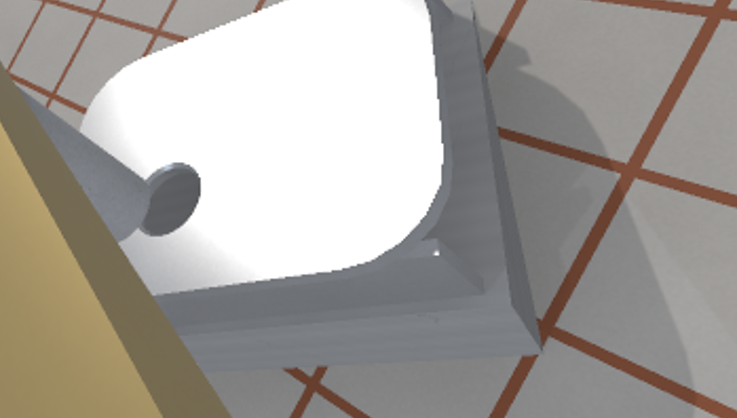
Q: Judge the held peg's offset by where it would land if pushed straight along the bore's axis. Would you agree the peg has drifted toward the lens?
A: Yes

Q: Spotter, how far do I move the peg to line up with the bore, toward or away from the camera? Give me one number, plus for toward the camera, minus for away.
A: -14 mm

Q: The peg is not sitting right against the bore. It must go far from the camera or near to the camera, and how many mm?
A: Far from the camera, by 14 mm.

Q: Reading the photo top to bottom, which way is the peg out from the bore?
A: Toward the bottom
